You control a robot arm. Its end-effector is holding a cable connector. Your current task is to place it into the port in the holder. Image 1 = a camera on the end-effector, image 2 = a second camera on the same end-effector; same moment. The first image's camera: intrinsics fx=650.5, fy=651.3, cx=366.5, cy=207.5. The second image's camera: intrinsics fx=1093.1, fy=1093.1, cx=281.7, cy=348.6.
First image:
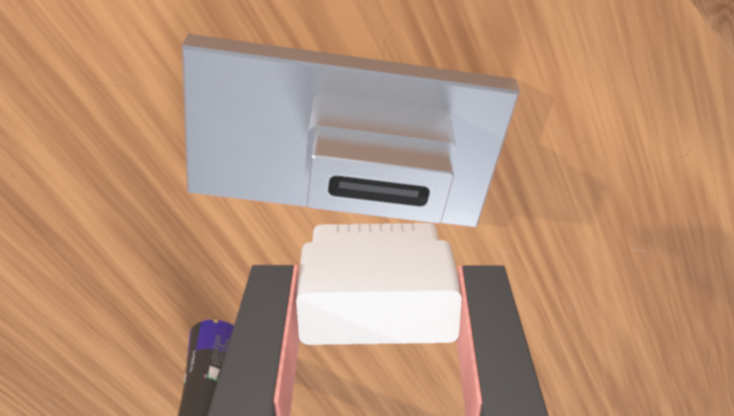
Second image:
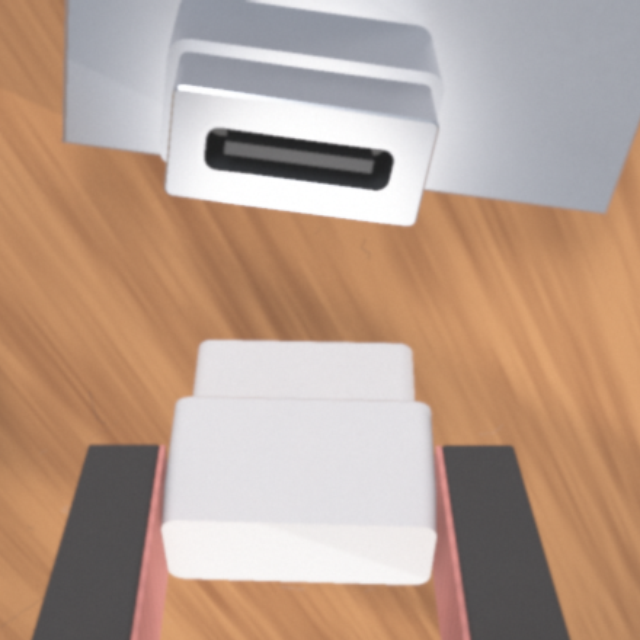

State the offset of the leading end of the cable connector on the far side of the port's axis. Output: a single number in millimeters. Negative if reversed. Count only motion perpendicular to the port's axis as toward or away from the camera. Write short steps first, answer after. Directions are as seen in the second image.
The second image: leading end at x=305, y=358, port at x=298, y=159
The first image: leading end at x=375, y=236, port at x=378, y=191
Let g be the gap along the axis, d the offset away from the second image's camera, and s the offset to the right in the second image
s ≈ 0.9 mm
In the second image it looks 26.4 mm out along the axis: 0.47 g + 0.88 d = 26.4
In the first image it looks 10.5 mm out along the axis: 0.59 g - 0.81 d = 10.5
Solving: g = 34.0 mm, d = 11.8 mm
Answer: +11.8
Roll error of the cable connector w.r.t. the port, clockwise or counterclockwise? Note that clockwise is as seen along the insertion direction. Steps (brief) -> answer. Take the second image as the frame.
Across its leading end, its midline runs from x=199, y=356 to x=411, y=360
Matched to the port, that would run from x=199, y=345 to x=409, y=370
So it's rolled about 9° counterclockwise
Answer: Counterclockwise
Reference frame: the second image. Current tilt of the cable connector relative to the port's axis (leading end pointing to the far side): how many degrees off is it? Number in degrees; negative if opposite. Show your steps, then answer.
If it were straight, the cable connector would be seen about 38° from end-on
It's seen about 48° from end-on
Its back end leans 48 - 38 = 10° to the far side, so its leading end points to the near side
Answer: -10
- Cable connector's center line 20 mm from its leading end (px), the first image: x=377, y=286
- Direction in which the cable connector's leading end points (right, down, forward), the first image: [-0.01, -0.48, 0.88]
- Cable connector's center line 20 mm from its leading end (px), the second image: x=301, y=479
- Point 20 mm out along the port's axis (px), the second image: x=298, y=229
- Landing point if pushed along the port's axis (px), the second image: x=304, y=226
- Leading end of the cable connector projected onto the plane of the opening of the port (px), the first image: x=375, y=156
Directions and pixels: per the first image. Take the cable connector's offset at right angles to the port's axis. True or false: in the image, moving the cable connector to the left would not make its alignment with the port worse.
False
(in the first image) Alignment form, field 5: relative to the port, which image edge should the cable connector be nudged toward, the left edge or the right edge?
Right edge
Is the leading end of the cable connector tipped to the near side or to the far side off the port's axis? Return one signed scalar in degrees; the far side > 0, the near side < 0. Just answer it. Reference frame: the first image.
+9
